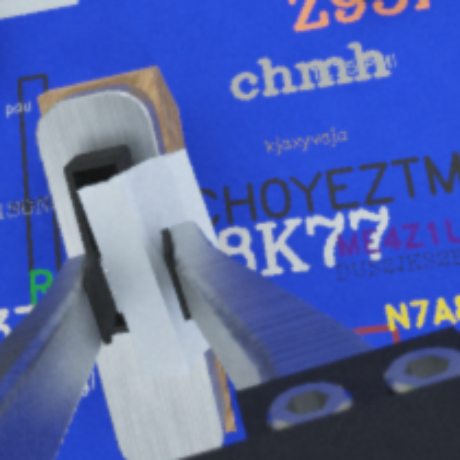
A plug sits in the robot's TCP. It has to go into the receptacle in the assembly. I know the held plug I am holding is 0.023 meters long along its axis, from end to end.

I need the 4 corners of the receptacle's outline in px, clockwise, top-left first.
(72, 172), (115, 163), (154, 320), (112, 327)
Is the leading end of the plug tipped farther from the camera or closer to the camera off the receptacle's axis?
closer
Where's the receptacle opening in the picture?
(114, 247)
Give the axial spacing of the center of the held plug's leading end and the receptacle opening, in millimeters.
5 mm
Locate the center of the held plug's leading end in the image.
(195, 234)
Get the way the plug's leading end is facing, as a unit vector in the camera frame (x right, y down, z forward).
[0.51, -0.27, 0.82]
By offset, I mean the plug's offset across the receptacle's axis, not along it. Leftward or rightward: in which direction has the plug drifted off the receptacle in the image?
Rightward
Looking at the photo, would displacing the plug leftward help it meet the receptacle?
Yes
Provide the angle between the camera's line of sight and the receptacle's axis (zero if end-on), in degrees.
21°
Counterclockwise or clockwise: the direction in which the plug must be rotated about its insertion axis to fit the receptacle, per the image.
clockwise
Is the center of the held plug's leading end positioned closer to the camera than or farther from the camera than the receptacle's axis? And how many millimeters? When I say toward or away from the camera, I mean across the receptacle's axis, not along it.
closer, 9 mm
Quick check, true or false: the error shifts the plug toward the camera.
True
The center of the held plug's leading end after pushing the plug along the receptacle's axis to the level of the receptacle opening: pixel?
(196, 227)
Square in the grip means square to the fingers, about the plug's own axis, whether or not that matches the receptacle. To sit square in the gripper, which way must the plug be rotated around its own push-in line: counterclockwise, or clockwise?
It must be rotated clockwise, by 2 degrees.
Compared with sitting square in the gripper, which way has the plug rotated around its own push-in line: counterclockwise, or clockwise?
It has rotated counterclockwise, by 2 degrees.
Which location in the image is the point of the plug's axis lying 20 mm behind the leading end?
(142, 275)
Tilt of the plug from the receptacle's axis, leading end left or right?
right
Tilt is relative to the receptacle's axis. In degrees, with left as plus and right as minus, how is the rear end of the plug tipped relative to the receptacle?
+22°
